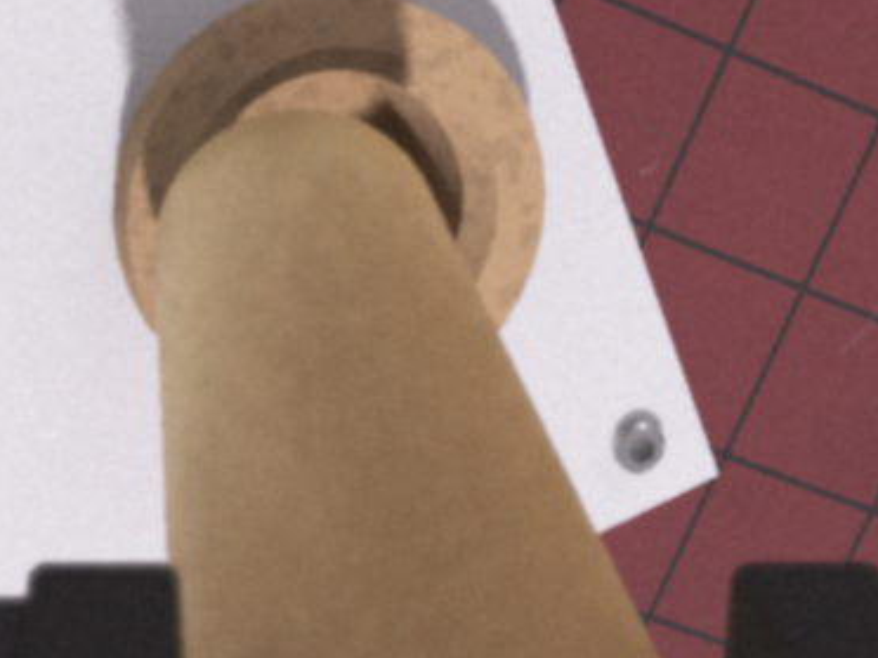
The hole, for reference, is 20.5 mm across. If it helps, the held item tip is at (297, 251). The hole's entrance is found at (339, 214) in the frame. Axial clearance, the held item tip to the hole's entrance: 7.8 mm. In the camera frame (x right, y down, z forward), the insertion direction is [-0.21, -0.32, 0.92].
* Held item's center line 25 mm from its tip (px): (321, 345)
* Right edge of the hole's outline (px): (472, 208)
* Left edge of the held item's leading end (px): (154, 251)
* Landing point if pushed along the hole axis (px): (268, 228)
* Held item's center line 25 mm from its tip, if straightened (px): (406, 337)

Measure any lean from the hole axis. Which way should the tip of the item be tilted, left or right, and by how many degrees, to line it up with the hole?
Left, 12 degrees

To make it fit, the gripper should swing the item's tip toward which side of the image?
Left

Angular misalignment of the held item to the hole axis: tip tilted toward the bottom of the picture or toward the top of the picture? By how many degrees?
1° up

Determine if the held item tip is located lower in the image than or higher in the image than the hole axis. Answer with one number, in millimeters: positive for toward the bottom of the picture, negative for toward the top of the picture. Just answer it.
1

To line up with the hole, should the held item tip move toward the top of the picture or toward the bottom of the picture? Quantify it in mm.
1 mm up

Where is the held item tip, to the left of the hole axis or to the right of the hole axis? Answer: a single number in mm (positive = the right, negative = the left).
-5
